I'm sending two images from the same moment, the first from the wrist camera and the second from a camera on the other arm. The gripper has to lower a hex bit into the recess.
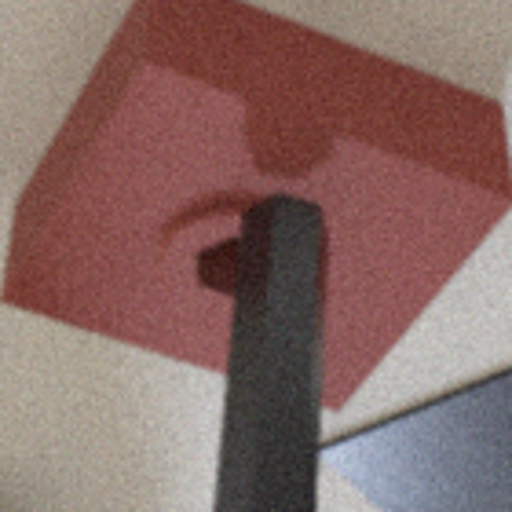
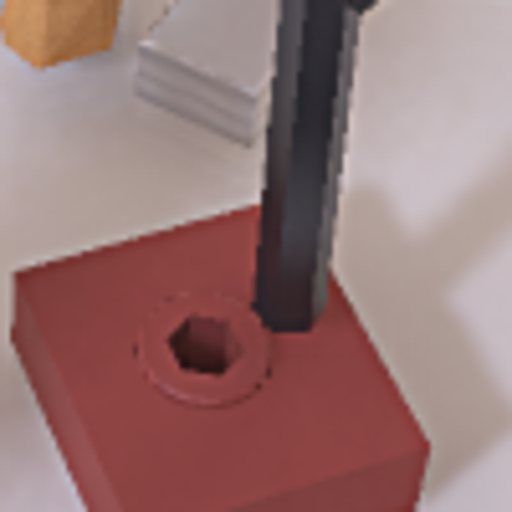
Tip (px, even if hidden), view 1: (286, 220)
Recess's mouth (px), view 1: (236, 268)
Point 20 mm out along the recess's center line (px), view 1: (232, 459)
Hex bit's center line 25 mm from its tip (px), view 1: (268, 465)
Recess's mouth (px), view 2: (205, 345)
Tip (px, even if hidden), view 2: (288, 311)
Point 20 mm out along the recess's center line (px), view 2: (220, 221)
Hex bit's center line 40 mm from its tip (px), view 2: (318, 29)
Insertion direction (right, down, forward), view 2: [-0.02, 0.71, 0.70]
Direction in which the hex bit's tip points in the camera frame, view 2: [0.00, 0.75, 0.66]
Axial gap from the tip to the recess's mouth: 2.0 mm
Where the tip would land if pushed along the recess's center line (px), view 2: (286, 323)
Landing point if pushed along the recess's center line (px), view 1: (286, 203)

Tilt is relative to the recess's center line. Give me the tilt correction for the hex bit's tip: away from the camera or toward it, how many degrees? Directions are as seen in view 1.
Toward the camera, 2°

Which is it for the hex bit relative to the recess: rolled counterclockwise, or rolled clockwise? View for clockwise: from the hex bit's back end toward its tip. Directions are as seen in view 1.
Counterclockwise

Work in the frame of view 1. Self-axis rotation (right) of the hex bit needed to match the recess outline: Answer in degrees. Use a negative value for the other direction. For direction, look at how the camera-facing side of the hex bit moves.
9

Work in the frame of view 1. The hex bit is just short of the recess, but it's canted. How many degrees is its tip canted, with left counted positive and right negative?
-3°

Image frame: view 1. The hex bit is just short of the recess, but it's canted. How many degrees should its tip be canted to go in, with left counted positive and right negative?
+3°

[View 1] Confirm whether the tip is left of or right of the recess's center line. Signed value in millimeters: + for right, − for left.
4.2

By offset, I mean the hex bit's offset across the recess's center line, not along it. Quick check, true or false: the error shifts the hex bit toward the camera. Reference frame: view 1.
True

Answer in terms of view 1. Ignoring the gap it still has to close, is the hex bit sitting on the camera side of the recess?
Yes
